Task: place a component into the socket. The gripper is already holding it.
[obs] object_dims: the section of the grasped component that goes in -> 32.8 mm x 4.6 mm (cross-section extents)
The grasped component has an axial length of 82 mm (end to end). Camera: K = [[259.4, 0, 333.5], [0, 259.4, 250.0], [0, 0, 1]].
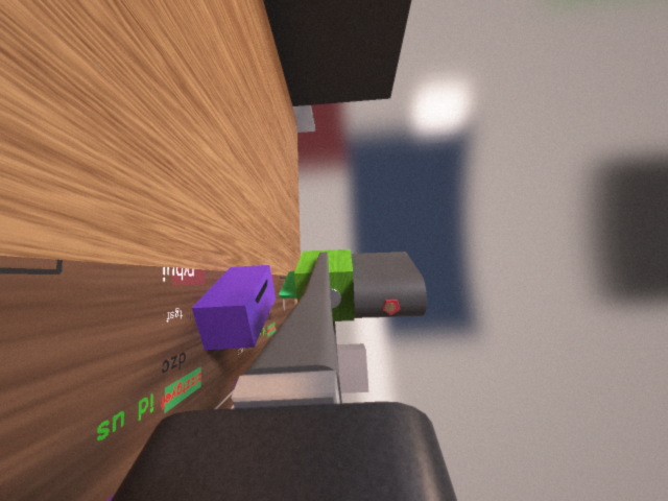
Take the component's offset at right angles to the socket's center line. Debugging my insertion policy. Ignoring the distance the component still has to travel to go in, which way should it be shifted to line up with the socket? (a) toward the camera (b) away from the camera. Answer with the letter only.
b
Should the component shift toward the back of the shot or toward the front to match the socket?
Toward the back
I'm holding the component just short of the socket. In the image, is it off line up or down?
up
